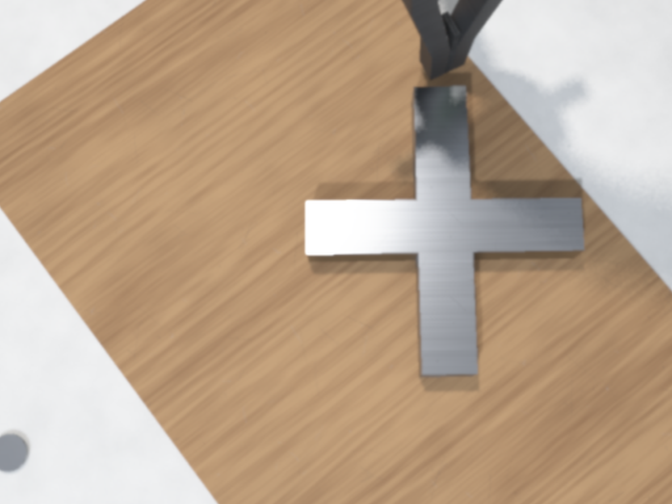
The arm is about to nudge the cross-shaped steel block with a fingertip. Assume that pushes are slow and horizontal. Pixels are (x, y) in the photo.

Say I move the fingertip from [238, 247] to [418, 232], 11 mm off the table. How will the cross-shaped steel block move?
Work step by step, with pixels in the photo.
In the photo, it goes mostly right.
The center of mass is at [442, 230].
The push's line passes through the center of mass.
Pushing right, through the center of mass, slides it with almost no turn.
Answer: It slides along with almost no turn.
